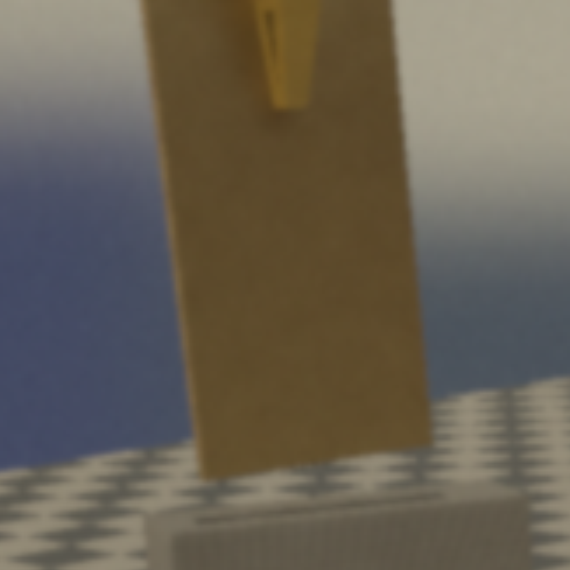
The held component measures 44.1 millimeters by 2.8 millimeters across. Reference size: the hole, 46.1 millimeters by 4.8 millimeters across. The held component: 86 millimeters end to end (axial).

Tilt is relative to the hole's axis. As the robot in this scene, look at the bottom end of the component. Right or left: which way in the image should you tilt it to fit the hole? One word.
left
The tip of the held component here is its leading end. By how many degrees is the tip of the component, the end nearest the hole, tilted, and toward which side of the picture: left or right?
2° to the right
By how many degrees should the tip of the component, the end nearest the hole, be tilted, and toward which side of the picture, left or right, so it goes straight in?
2° to the left
